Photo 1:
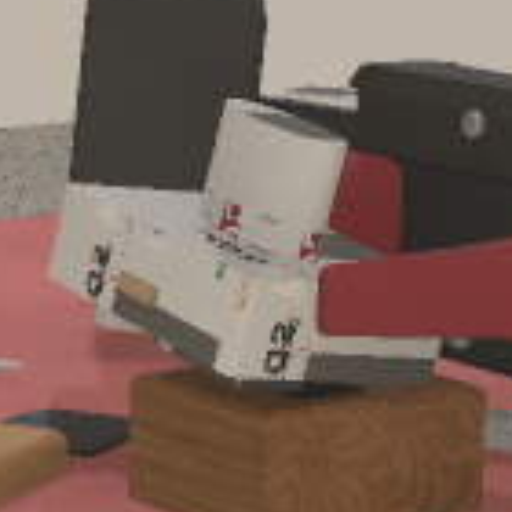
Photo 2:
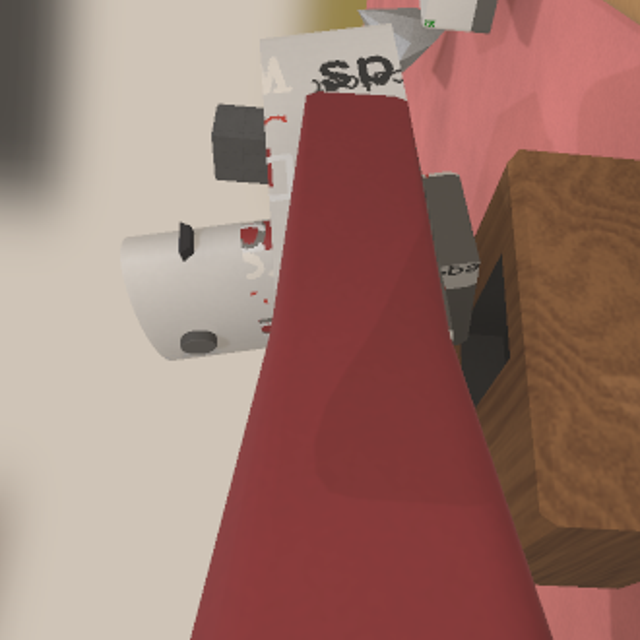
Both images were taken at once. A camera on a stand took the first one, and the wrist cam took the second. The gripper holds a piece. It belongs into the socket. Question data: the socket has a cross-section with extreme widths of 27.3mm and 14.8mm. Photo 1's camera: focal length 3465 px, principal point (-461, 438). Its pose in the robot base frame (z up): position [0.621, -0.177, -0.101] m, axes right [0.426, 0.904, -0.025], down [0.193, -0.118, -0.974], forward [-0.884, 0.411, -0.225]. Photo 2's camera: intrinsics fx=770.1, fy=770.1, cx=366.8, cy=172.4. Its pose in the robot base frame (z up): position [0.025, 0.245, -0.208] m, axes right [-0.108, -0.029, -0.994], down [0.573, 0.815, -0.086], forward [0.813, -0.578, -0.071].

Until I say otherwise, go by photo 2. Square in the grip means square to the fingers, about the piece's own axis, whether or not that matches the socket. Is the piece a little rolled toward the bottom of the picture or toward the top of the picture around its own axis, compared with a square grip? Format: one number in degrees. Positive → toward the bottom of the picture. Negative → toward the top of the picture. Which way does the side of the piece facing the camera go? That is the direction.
-1

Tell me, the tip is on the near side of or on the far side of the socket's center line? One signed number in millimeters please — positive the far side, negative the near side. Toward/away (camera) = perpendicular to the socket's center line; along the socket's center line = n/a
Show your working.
Photo 2: tip at (463, 262), socket at (481, 344)
Photo 1: tip at (224, 367), socket at (288, 381)
Let g be the gap along the axis, d the offset away from photo 2's camera, and s the offset downward in photo 2
s ≈ -11.6 mm
In photo 2 it looks 3.0 mm out along the axis: 0.97 g + 0.23 d + 0.01 s = 3.0
In photo 1 it looks 2.4 mm out along the axis: 0.98 g - 0.21 d + 0.04 s = 2.4
Solving: g = 3.1 mm, d = 0.6 mm
Final answer: 0.6

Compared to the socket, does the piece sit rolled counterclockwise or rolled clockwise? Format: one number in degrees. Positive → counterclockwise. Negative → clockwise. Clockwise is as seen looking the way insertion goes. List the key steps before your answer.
Across its tip, its midline runs from (455, 222) to (473, 304)
Matched to the socket, that would run from (455, 222) to (473, 304)
So it's rolled about 0°
Final answer: 0

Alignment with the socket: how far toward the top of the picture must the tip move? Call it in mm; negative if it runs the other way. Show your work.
Tip at (463, 262), socket at (481, 344)
Gap along the axis ≈ 3.1 mm
Pushed straight in, it lands at (484, 263)
Its miss has a component of 80.4 px toward the top of the picture
Scale that way ≈ 6.96 px/mm
Offset = 80.4 / 6.96 = 11.6 mm
Final answer: -11.6

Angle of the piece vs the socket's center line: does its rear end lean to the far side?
yes

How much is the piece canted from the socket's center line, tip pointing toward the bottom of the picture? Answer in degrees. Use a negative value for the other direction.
-12
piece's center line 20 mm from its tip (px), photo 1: (251, 260)
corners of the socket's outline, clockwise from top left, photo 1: (209, 372), (275, 364), (369, 391), (301, 400)
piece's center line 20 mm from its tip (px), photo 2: (328, 279)
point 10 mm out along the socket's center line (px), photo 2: (412, 339)
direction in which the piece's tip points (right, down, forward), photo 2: [0.99, -0.13, 0.03]
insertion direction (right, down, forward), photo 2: [0.99, 0.09, 0.07]
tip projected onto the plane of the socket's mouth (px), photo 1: (224, 384)
